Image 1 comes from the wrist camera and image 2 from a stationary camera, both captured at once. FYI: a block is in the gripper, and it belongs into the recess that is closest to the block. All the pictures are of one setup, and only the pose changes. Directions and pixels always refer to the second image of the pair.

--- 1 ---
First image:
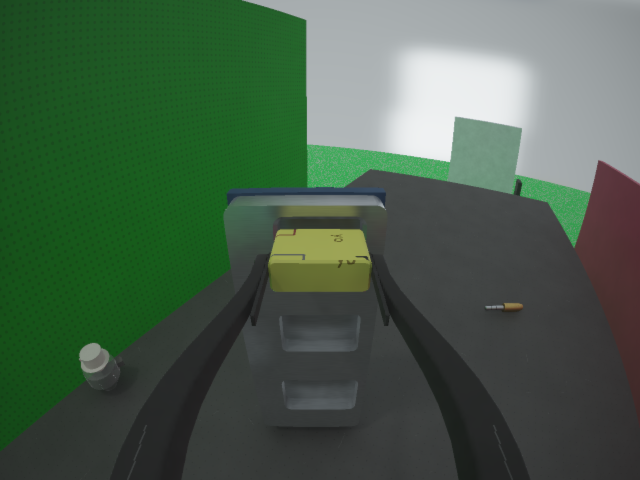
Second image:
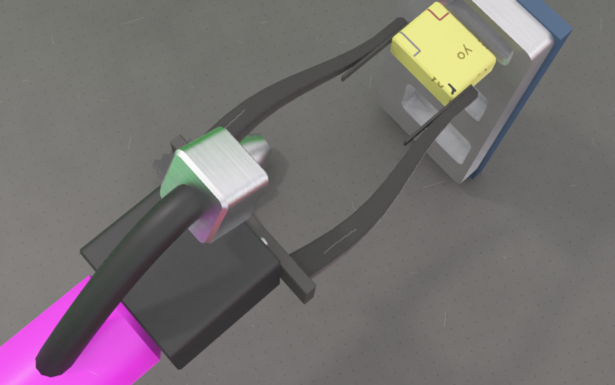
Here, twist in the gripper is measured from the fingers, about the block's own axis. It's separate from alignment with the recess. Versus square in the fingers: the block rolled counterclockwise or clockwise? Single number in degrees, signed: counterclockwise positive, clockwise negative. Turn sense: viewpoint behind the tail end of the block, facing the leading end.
0
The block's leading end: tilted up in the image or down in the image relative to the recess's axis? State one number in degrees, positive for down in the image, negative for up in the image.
0
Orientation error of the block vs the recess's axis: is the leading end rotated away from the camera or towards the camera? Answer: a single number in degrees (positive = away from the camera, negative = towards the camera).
0
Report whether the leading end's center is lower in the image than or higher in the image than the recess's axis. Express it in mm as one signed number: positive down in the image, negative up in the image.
0.0
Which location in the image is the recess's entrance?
(475, 26)
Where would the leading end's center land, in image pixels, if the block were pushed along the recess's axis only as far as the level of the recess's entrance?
(475, 26)
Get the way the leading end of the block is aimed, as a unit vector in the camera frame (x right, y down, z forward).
[0.75, -0.64, 0.19]

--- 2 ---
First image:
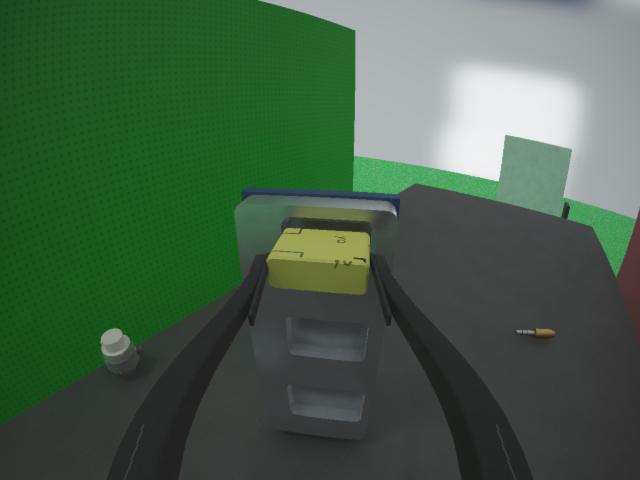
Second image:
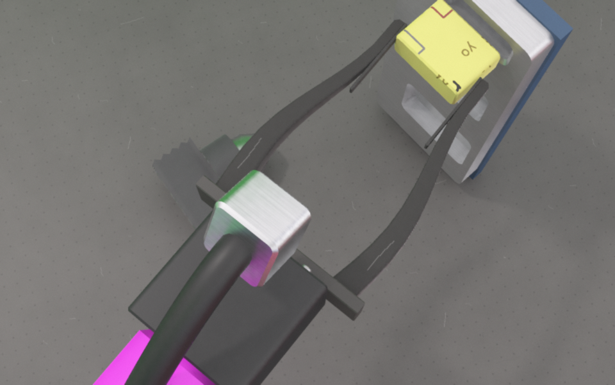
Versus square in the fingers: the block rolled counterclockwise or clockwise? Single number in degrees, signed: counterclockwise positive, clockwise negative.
0
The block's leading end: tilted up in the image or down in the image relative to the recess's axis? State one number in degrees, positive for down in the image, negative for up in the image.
-1
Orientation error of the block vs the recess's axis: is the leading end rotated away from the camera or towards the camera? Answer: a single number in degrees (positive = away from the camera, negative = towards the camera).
0
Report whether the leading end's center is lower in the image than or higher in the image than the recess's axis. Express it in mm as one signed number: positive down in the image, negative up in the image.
0.1
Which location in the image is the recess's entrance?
(475, 26)
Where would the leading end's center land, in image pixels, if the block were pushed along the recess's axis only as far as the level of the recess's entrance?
(475, 26)
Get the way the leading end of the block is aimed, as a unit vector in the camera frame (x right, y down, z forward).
[0.74, -0.65, 0.19]

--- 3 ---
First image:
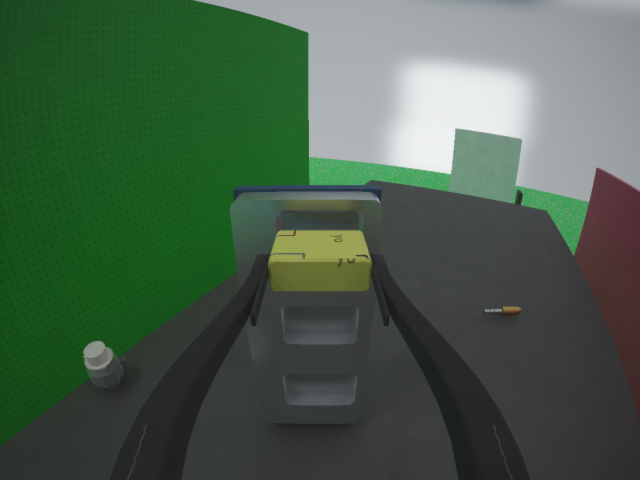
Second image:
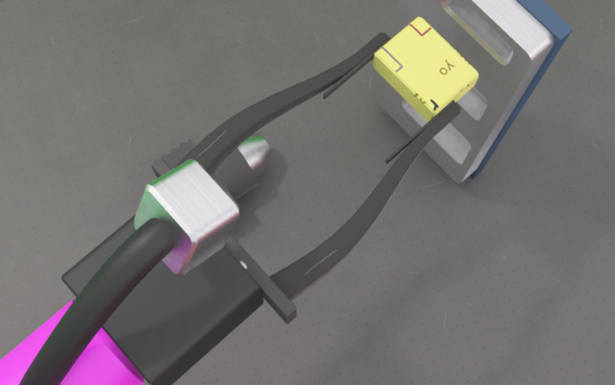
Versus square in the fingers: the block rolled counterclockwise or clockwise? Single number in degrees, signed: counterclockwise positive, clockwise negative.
0
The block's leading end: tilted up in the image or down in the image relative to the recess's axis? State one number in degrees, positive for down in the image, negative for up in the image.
0
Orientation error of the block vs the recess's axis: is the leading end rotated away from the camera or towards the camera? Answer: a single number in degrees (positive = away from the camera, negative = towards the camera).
0
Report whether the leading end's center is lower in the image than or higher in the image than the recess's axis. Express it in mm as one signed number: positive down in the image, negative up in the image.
0.0
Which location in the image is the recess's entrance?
(475, 26)
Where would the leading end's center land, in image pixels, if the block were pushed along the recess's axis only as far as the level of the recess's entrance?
(475, 26)
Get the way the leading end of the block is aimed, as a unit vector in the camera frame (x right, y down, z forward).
[0.74, -0.64, 0.19]

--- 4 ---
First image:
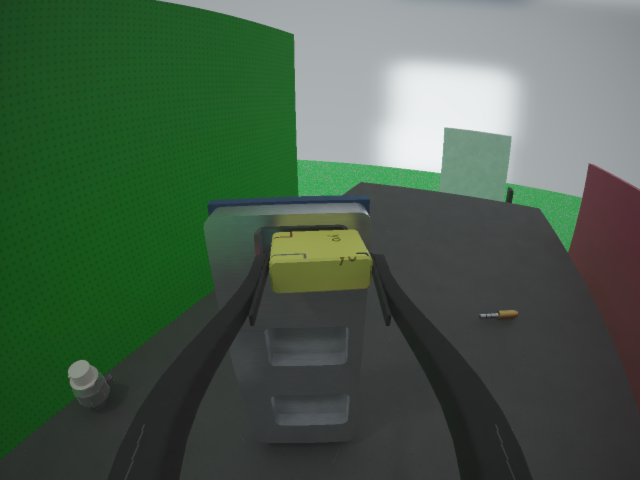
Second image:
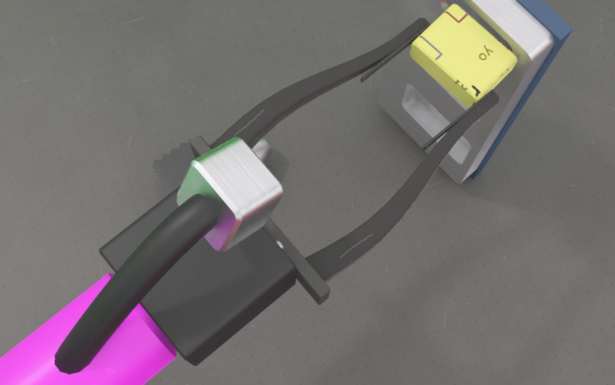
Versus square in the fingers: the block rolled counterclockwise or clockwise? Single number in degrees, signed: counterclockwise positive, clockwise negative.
0
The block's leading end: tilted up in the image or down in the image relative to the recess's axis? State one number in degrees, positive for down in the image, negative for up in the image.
-3
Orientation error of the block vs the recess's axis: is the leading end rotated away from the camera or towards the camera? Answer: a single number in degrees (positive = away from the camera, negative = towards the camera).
1
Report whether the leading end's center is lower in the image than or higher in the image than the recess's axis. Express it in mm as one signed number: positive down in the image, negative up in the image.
6.1
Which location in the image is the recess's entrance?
(475, 26)
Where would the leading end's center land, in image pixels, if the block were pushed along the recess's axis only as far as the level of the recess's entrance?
(485, 34)
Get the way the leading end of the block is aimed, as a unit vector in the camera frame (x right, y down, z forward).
[0.70, -0.68, 0.21]

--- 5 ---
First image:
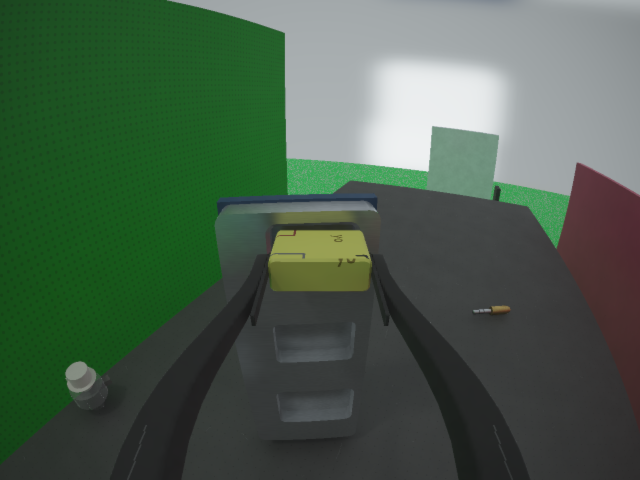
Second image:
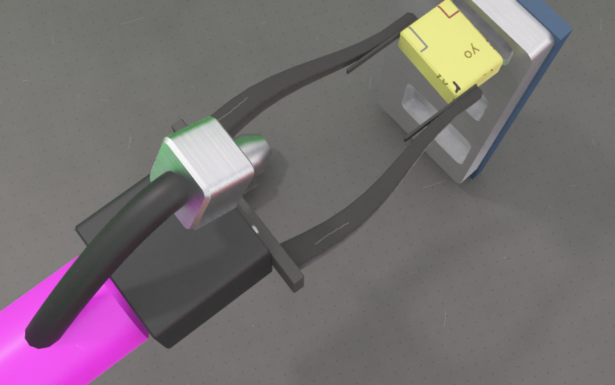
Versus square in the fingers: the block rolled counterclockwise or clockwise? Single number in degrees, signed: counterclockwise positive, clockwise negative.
0
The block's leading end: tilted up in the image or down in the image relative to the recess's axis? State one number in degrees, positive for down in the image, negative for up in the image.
4
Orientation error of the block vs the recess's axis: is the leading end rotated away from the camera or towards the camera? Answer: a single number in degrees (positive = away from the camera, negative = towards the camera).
-1
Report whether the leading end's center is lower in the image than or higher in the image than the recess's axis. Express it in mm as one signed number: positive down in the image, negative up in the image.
2.5
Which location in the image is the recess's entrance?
(475, 26)
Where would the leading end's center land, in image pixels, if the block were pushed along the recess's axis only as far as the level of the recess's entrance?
(480, 29)
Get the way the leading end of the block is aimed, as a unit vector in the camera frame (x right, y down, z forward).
[0.79, -0.59, 0.17]

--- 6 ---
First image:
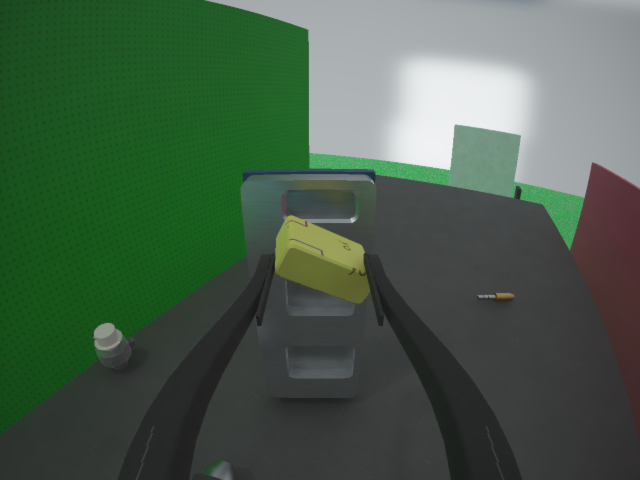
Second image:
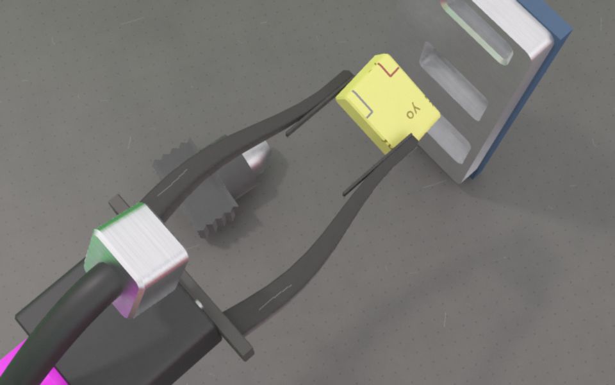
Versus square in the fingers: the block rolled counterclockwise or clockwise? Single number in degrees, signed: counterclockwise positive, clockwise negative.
-27
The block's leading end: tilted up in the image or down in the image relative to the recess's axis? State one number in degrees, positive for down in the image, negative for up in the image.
-6
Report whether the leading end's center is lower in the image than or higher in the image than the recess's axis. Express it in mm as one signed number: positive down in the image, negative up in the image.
0.5
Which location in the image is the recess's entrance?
(475, 26)
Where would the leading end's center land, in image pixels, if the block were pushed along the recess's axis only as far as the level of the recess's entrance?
(474, 28)
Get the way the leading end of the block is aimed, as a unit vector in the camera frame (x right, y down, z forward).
[0.67, -0.72, 0.18]
